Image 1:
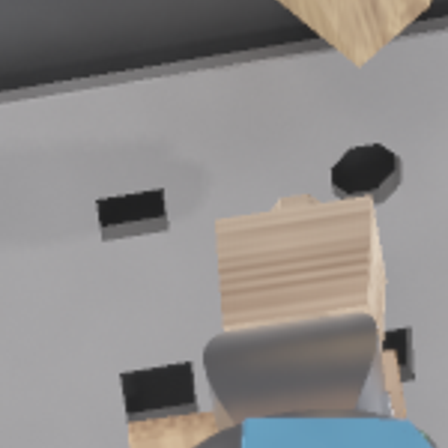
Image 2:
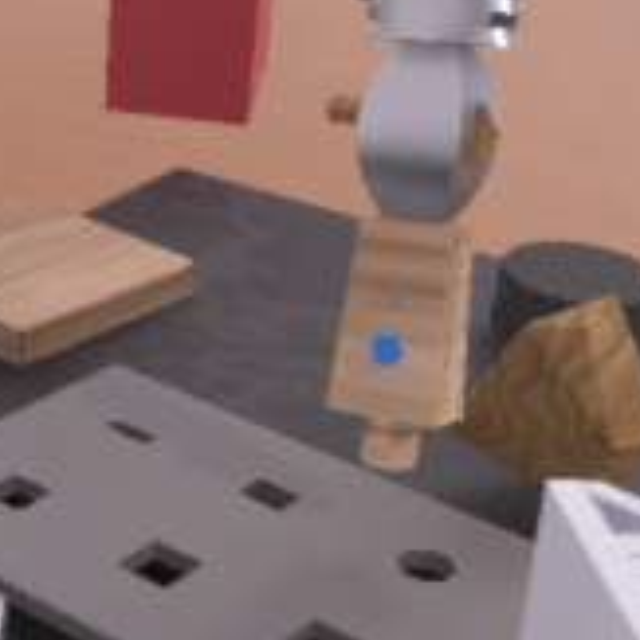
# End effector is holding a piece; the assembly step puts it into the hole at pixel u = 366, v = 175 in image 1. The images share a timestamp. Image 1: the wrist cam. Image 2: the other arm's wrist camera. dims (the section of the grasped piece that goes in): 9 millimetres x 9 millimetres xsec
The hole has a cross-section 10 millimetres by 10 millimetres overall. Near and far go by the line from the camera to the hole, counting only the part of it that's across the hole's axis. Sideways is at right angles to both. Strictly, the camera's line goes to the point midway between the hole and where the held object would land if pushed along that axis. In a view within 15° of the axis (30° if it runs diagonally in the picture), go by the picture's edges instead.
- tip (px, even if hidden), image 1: (300, 226)
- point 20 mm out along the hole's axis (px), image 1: (401, 251)
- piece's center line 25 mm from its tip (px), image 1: (301, 297)
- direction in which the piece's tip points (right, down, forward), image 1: [0.12, -0.30, 0.94]
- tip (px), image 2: (388, 463)
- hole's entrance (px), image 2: (426, 565)
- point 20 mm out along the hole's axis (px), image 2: (445, 465)
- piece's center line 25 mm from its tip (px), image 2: (405, 320)
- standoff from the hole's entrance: 14.2 mm
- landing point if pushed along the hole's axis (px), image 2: (376, 532)
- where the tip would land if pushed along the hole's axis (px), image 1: (280, 173)

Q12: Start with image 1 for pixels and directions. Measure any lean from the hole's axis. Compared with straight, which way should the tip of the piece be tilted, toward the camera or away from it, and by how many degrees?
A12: Toward the camera, 15°

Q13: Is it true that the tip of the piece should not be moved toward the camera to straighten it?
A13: No

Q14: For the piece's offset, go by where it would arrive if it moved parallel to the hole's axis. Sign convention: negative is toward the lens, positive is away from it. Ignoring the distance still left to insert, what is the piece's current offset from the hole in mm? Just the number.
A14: -5.8

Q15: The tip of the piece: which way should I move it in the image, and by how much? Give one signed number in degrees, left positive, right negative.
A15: 6°

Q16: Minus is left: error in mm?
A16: -11.0 mm

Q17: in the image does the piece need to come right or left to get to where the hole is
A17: right

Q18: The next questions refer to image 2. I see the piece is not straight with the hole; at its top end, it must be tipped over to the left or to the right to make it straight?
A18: It must be tipped to the right.

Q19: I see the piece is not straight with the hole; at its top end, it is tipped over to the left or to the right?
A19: It is tipped to the left.
